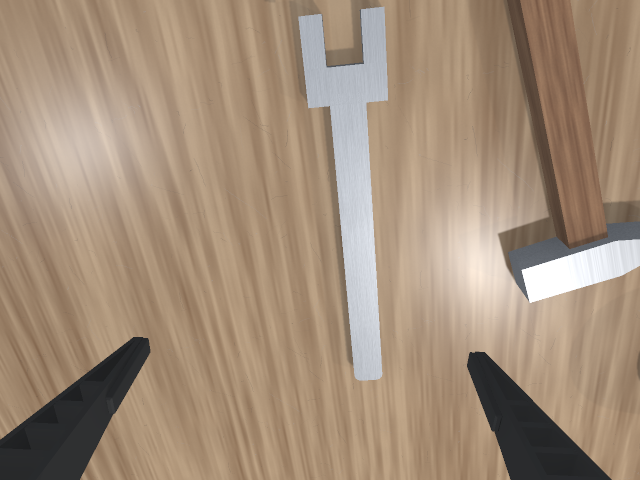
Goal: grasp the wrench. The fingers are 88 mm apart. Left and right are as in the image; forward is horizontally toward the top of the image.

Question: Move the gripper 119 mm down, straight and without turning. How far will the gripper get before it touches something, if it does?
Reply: All the way

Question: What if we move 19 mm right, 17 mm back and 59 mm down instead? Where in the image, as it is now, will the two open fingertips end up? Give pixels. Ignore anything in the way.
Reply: [255, 290] and [472, 299]

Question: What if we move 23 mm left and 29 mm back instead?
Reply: [89, 420] and [377, 433]

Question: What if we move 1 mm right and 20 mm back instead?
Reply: [163, 398] and [462, 412]

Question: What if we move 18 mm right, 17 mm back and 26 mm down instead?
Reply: [238, 338] and [496, 350]

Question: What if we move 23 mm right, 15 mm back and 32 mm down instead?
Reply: [255, 323] and [505, 334]

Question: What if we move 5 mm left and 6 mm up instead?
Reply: [122, 357] and [452, 372]
